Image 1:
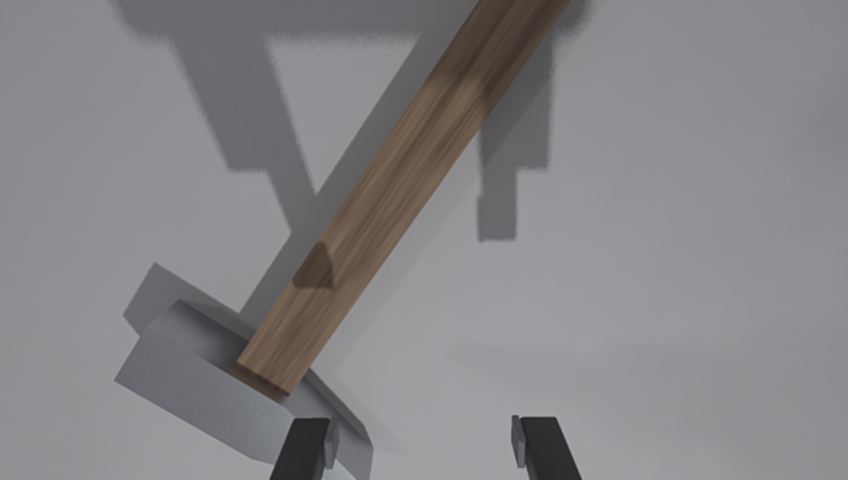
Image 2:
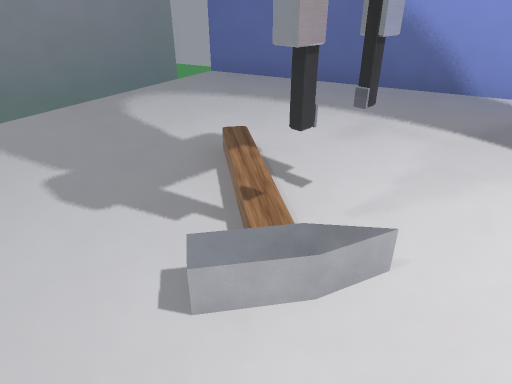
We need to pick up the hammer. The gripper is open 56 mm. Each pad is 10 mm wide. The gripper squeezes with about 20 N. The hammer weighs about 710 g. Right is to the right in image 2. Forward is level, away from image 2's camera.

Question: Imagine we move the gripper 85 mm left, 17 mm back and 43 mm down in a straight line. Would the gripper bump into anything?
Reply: No
